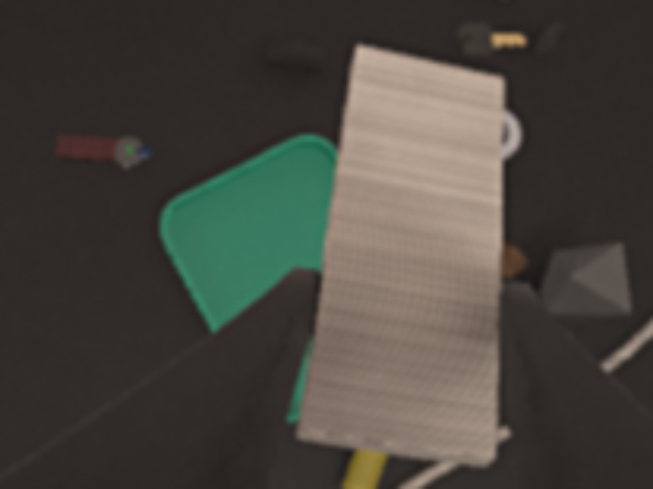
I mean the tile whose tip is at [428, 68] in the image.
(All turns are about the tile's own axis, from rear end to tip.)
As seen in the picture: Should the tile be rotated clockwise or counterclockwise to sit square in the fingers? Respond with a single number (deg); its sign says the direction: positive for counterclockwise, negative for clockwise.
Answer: +13

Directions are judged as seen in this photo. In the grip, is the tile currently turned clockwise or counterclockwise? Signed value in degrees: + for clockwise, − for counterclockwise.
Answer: +13

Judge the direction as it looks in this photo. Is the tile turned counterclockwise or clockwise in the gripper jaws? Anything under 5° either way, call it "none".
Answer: Clockwise
